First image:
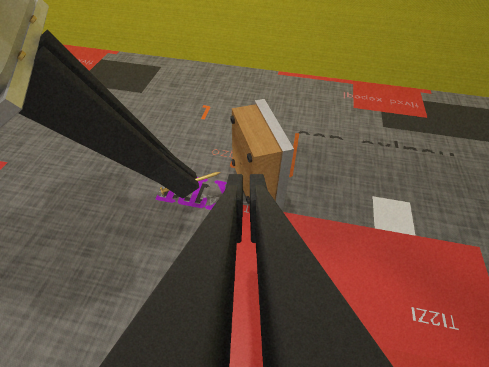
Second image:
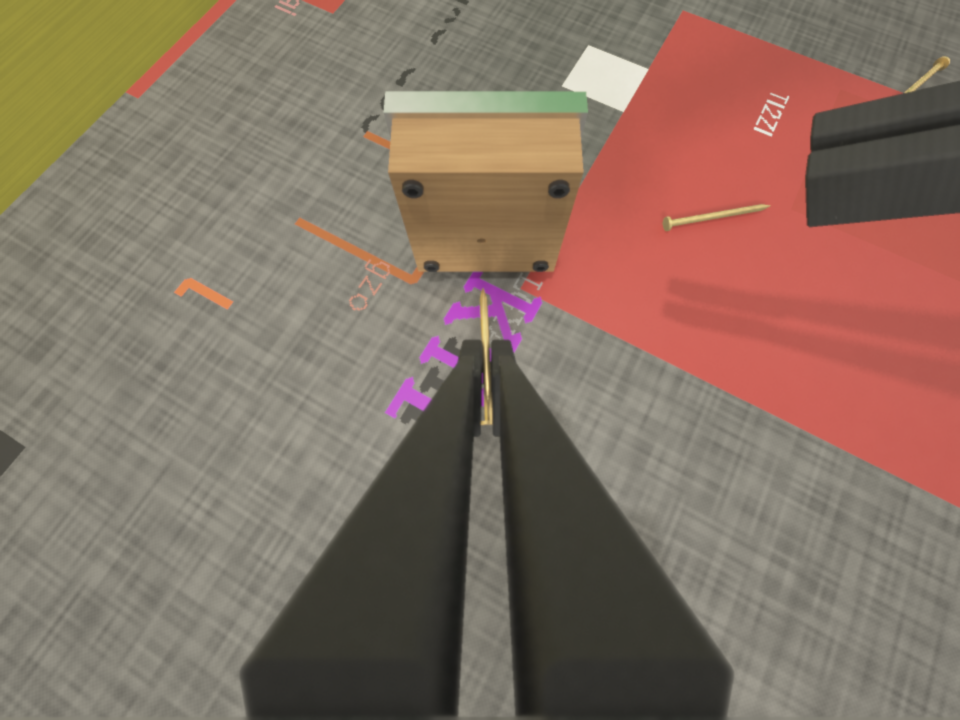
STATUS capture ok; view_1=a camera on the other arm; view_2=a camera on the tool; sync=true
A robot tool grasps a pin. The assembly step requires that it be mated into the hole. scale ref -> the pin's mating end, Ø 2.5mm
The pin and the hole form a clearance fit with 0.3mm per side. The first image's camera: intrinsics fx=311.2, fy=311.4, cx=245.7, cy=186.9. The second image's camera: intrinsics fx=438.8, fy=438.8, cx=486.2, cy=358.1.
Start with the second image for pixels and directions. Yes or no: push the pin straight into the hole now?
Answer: No. Tilt the pin's back end 3 deg to the left and 6 deg toward the viewer, pivoting on its tip. Shift the pin 3.1 mm toward the viewer. Then slide it straight in.
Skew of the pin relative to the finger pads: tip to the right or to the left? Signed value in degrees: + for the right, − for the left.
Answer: -3
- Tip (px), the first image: (220, 172)
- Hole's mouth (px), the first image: (241, 164)
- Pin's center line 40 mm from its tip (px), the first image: (166, 189)
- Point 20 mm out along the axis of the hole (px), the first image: (214, 170)
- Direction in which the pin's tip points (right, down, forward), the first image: [0.94, -0.31, 0.15]
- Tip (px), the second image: (482, 288)
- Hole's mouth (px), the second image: (481, 241)
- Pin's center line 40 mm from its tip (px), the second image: (488, 412)
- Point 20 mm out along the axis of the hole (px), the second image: (481, 297)
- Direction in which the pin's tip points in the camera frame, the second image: [-0.04, -0.98, 0.19]
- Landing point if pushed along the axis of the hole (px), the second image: (483, 246)
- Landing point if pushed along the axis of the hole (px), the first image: (241, 168)
